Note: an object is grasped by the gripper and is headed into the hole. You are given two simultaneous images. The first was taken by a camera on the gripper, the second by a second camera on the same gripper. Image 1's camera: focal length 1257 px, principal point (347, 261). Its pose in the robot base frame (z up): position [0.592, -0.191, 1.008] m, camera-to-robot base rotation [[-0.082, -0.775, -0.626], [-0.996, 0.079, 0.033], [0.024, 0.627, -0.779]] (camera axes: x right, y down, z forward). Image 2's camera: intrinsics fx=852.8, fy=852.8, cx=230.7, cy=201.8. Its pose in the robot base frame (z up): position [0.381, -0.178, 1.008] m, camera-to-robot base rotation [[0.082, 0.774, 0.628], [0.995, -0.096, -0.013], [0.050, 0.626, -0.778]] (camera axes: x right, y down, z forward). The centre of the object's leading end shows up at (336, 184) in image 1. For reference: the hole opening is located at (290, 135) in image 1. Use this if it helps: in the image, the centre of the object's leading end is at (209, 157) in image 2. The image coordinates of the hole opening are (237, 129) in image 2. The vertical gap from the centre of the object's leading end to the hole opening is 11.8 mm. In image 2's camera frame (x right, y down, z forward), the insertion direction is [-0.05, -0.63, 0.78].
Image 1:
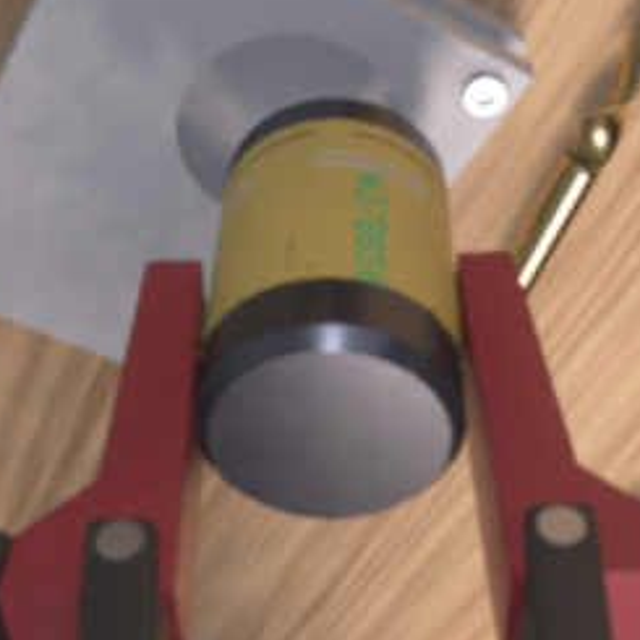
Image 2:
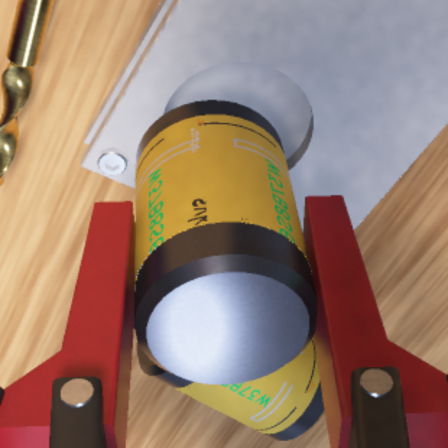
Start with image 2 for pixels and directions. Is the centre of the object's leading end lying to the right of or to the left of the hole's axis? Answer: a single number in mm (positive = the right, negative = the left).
-6.6
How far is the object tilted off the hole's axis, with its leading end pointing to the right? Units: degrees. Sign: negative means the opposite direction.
-2
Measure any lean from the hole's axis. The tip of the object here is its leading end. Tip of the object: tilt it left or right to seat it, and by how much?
Right by 2°
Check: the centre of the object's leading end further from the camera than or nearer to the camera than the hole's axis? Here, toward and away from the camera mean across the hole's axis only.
Nearer
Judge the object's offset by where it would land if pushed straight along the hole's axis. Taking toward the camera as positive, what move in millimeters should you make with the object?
-1.2 mm
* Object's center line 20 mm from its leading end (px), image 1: (333, 272)
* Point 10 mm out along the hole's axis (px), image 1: (289, 173)
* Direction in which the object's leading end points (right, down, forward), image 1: [0.01, -0.63, 0.78]
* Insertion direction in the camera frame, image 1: [-0.02, -0.63, 0.78]
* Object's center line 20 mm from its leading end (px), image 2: (216, 217)
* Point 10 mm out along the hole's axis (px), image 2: (240, 154)
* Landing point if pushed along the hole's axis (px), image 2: (207, 126)
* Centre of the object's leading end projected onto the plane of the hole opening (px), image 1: (335, 139)
